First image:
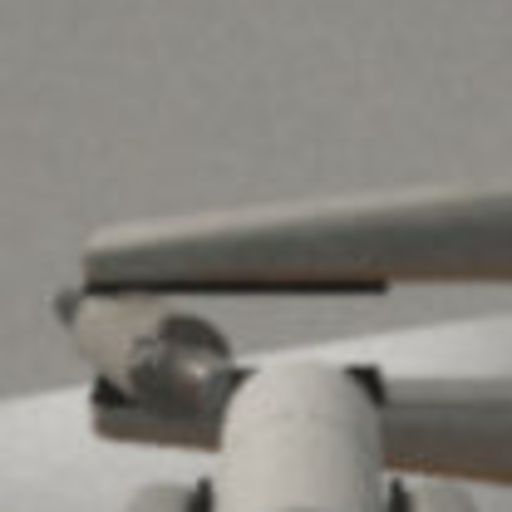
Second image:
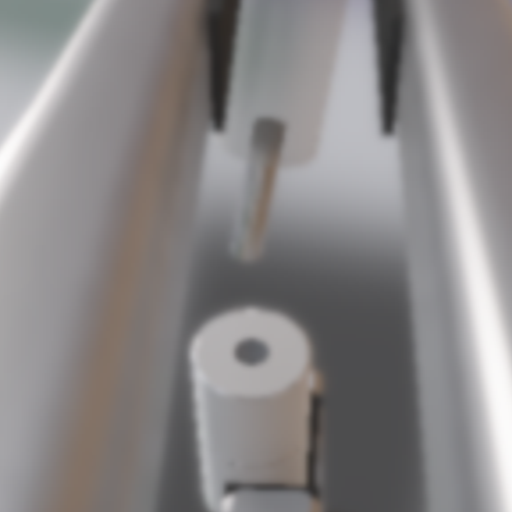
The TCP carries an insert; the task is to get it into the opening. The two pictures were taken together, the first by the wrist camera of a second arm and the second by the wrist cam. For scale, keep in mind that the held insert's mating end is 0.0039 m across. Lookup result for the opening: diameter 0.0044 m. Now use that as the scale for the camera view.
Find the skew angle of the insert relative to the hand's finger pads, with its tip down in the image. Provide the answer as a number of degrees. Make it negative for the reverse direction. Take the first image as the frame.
-9
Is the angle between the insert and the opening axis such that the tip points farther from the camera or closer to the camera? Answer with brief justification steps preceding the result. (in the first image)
Tip at (215, 389)
50 mm back along its center line: (120, 331)
If it were straight, that would be at (236, 269)
The difference has a component of 65.0 px farther from the camera
At about 7.11 px/mm, that's 65.0 / 7.11 = 9.1 mm
Its tail end leans asin(9.1 / 50) = 10° that way, so its tip points closer to the camera
Final answer: closer
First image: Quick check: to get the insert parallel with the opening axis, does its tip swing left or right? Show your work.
Tip at (215, 389)
50 mm back along its center line: (120, 331)
If it were straight, that would be at (236, 269)
The difference has a component of 110.3 px left
At about 7.39 px/mm, that's 110.3 / 7.39 = 14.9 mm
Its tail end leans asin(14.9 / 50) = 17° that way, so its tip points right
Final answer: left
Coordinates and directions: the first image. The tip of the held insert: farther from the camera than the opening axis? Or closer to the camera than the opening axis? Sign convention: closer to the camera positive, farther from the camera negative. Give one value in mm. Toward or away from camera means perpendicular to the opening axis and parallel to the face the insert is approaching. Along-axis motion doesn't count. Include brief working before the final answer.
The first image: tip at (215, 389), opening at (300, 429)
The second image: tip at (245, 253), opening at (251, 351)
Let g be the gap along the axis, d the offset away from the first image's camera, and s the offset to the right in the first image
s ≈ -8.8 mm
In the first image it looks 4.2 mm out along the axis: 0.35 g - 0.93 d - 0.09 s = 4.2
In the second image it looks 12.3 mm out along the axis: 0.61 g + 0.02 d - 0.79 s = 12.3
Solving: g = 8.8 mm, d = -0.4 mm
Final answer: 0.4
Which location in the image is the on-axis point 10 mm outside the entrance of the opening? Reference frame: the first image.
(300, 395)
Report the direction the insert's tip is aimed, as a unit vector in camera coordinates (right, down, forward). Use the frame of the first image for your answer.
[0.30, 0.25, -0.92]
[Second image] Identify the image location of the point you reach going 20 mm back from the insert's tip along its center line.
(273, 107)
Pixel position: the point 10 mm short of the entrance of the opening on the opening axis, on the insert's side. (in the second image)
(250, 300)
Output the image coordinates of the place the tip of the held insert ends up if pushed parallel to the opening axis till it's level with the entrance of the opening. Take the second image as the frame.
(246, 299)
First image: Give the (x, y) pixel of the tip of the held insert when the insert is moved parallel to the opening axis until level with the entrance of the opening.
(210, 418)
